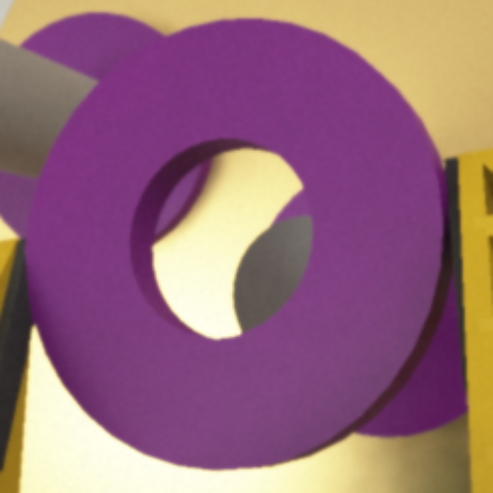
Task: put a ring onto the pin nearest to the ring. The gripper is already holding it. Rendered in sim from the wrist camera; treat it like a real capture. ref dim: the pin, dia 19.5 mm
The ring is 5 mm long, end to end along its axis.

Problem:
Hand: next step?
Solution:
Tilt the ring's rear end 6 degrees right and 5 degrees down in the image, pivoting on its leading end. Shift the ring 1 mm right and 5 mm down in the image. Then guide it straight on.
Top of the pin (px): (306, 294)
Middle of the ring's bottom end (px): (239, 243)
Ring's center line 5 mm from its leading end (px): (219, 236)
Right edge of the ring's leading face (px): (455, 236)
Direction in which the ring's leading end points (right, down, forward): [0.39, 0.19, 0.90]
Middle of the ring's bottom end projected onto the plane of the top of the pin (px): (298, 253)
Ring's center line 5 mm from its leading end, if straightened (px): (223, 241)
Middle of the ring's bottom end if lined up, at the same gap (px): (248, 292)
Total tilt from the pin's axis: 8 degrees
